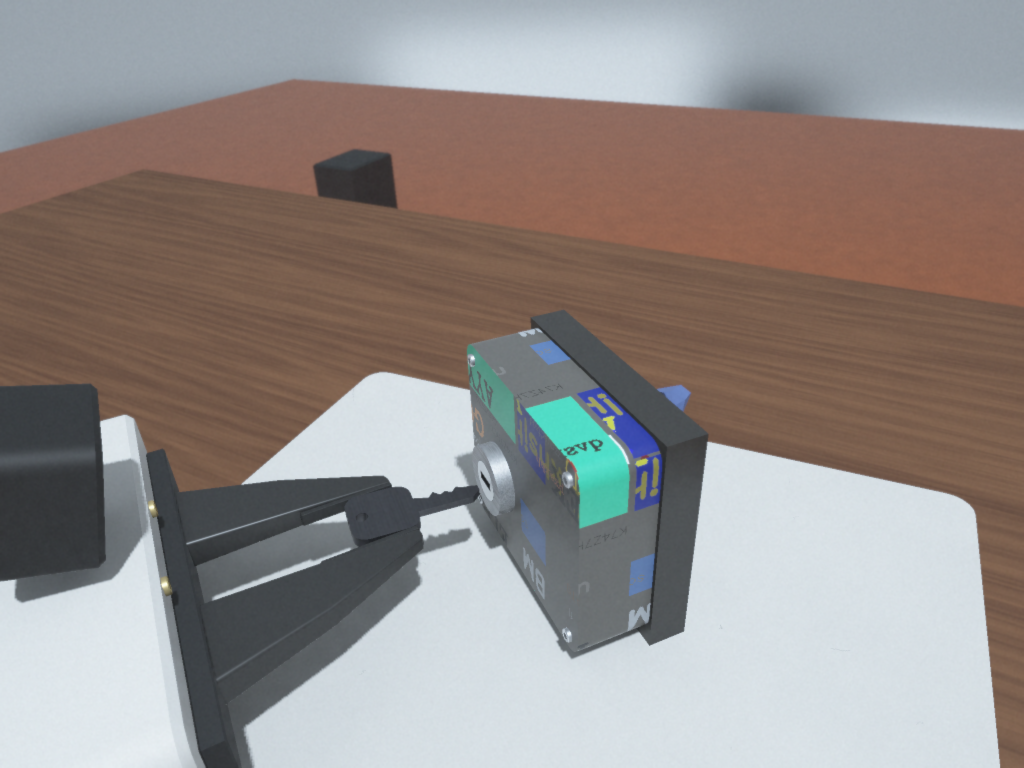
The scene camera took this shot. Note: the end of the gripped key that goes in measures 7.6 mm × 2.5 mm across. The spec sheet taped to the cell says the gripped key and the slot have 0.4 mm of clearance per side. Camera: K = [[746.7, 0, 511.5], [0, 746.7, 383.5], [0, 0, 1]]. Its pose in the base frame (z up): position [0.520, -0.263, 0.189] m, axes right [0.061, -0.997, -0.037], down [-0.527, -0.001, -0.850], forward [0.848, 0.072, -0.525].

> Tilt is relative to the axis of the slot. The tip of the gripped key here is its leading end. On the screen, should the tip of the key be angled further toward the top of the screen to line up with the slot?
Yes
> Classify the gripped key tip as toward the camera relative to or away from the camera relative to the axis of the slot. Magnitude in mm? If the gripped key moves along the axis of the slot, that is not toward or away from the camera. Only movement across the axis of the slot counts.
1.8 mm away
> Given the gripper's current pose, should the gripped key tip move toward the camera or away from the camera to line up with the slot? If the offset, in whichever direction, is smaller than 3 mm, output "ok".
ok
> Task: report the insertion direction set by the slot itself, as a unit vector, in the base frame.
[0.46, -0.89, 0.00]
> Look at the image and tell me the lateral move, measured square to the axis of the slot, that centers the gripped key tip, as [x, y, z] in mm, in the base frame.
[0.1, 0.0, 2.9]
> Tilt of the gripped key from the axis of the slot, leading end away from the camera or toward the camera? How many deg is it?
1° toward
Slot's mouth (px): (485, 480)
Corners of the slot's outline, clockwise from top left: (480, 469), (490, 484), (490, 491), (481, 477)
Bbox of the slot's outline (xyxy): [480, 469, 490, 491]
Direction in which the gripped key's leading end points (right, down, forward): [0.93, -0.21, 0.29]
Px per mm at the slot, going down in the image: 3.1
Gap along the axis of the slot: 2.7 mm
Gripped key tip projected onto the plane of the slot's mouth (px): (486, 487)
